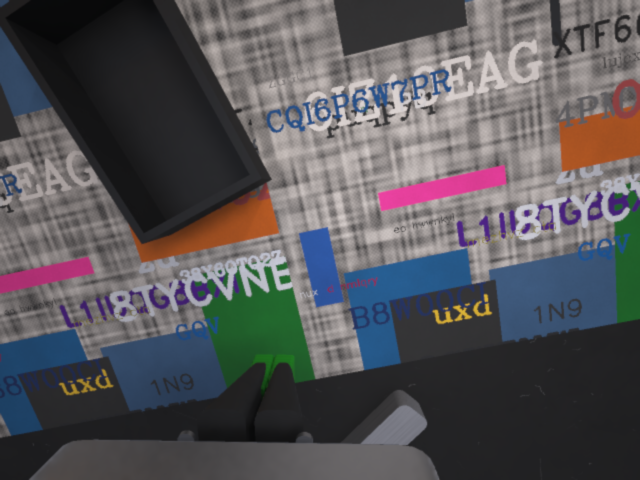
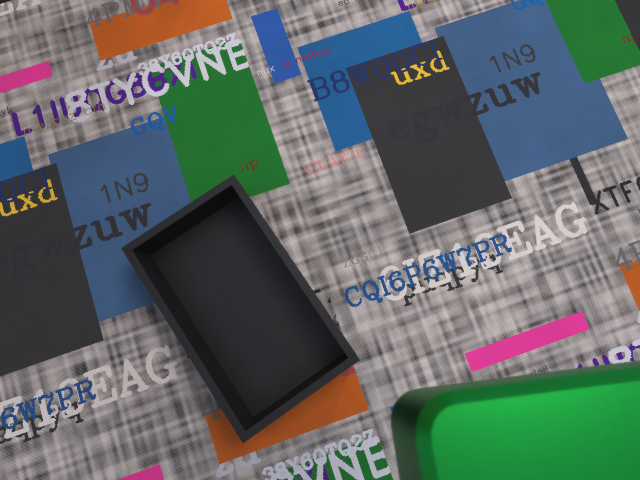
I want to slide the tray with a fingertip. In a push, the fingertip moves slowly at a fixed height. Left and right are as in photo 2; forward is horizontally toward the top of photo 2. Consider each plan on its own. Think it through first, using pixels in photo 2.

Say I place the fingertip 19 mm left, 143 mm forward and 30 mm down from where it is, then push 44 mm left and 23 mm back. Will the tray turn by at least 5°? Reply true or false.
Center of mass: [244, 302]
Path: [352, 242] to [268, 285]
Looking along the push, its line passes 2 mm right of the center of mass.
That leaves almost no lever to turn it.
Answer: false

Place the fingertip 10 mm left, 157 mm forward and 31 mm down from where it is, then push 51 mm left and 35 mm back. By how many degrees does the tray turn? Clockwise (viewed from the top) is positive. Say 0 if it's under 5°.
Center of mass: [244, 302]
Path: [367, 218] to [273, 282]
The line of the push goes through the center of mass.
That leaves almost no lever to turn it.
Answer: 0

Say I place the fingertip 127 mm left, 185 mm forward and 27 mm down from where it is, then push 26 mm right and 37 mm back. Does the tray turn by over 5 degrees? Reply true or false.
Center of mass: [244, 302]
Path: [152, 165] to [196, 233]
The line of the push goes through the center of mass.
That leaves almost no lever to turn it.
Answer: false

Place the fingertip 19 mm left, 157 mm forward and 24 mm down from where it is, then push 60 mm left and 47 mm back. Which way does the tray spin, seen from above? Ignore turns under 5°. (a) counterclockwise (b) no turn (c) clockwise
Center of mass: [244, 302]
Path: [352, 215] to [235, 307]
The line of the push goes through the center of mass.
That leaves almost no lever to turn it.
Answer: b
